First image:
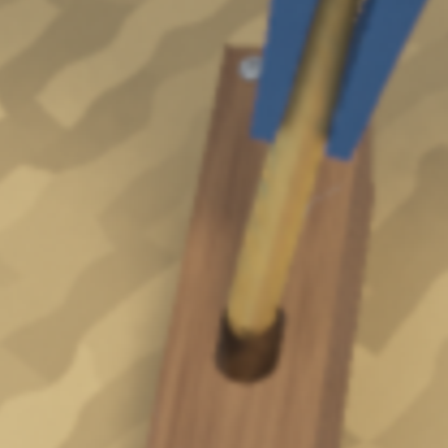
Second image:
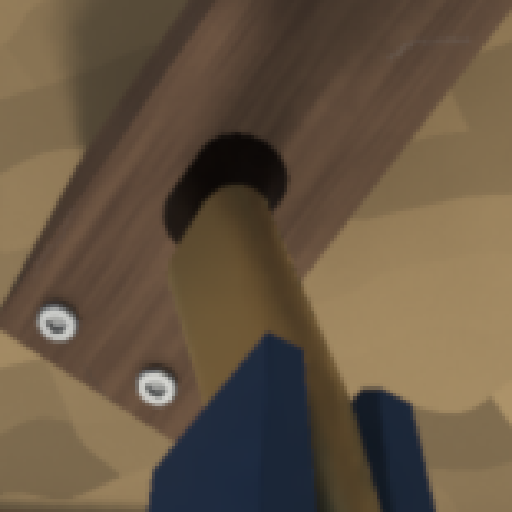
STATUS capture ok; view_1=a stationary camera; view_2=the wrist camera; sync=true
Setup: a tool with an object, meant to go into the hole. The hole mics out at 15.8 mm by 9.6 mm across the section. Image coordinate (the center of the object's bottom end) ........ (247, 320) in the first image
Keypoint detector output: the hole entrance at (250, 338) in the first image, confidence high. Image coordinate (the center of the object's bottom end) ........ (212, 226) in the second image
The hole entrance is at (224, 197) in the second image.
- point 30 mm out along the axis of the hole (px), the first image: (238, 210)
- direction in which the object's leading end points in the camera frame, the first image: [-0.26, 0.79, 0.56]
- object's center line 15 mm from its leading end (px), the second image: (236, 294)
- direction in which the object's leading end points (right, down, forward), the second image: [-0.14, -0.24, 0.96]
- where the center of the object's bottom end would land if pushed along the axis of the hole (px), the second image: (222, 200)
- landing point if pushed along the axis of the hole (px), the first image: (249, 341)

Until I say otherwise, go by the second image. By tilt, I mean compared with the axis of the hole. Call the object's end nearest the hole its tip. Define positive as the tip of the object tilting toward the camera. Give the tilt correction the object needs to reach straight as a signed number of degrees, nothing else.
12

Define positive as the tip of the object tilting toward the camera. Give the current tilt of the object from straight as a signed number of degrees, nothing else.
-12

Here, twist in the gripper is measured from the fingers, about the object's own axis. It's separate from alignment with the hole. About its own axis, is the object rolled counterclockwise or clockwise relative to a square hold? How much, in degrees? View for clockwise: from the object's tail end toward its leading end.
0 degrees

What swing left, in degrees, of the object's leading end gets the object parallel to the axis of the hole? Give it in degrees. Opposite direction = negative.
-16

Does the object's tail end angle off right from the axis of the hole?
yes

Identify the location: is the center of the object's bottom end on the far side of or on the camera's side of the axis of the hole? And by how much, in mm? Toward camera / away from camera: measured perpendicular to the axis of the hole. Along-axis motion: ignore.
0.4 mm to the far side

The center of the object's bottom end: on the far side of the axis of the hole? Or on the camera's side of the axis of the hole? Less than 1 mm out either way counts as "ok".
ok

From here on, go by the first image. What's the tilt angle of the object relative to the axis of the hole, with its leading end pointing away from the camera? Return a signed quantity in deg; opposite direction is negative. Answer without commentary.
-13

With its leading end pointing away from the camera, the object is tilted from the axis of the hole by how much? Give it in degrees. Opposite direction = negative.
-13
